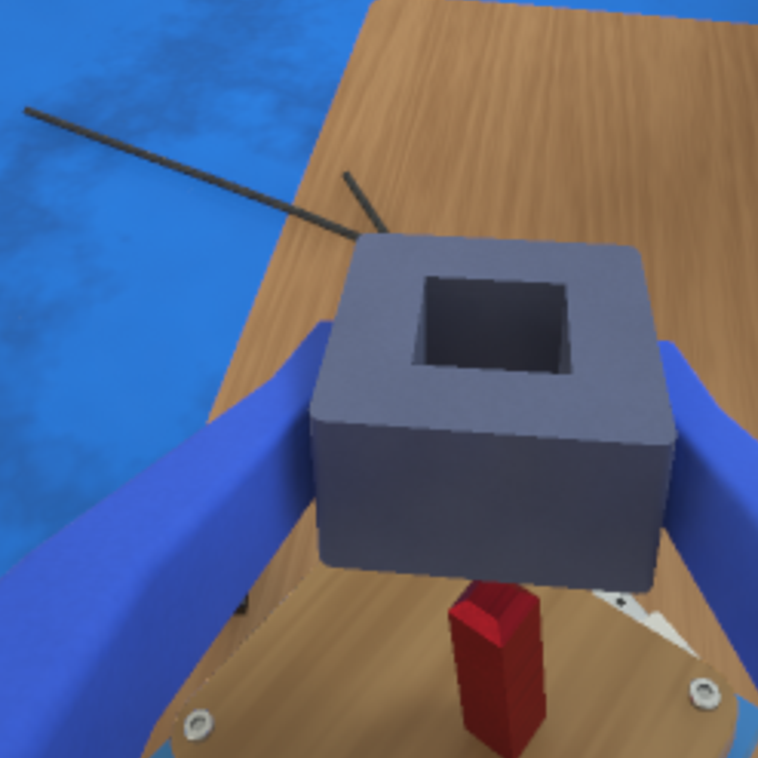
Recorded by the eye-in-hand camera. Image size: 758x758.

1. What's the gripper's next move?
Swing the held collar's tail end 6° left and 6° closer to the camera, pivoting on its leading end. Turn it 34° clockwise, as seen from its tail end. Then slide it straight on.
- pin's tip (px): [492, 595]
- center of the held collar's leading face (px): [487, 460]
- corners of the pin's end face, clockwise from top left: [488, 572], [518, 591], [497, 620], [466, 599]
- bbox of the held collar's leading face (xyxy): [316, 358, 654, 598]
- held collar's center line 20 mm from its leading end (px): [493, 325]
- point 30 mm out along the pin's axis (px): [477, 446]
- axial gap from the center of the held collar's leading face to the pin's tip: 27.7 mm
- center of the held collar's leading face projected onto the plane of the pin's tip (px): [500, 596]
